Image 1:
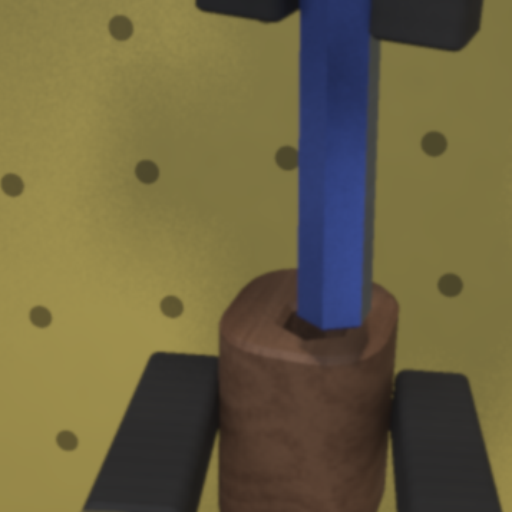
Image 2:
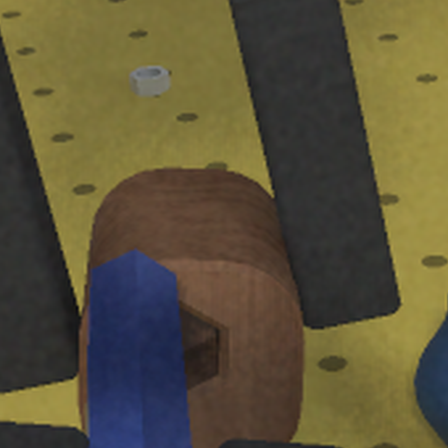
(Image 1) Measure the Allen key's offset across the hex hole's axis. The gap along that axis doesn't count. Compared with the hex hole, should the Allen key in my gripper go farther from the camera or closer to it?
It should go farther from the camera.

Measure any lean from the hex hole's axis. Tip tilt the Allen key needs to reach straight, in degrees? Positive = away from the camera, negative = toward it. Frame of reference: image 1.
+2°

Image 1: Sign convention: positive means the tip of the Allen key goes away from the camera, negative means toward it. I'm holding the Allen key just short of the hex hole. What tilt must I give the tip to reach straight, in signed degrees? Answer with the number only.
2

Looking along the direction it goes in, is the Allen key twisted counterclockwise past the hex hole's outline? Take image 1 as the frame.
No.

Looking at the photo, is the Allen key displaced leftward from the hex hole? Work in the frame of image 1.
No

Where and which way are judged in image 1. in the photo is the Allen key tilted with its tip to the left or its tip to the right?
right

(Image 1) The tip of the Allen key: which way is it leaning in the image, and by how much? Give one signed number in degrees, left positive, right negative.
-2°

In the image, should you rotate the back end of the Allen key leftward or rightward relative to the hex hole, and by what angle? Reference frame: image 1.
Rightward, 2°
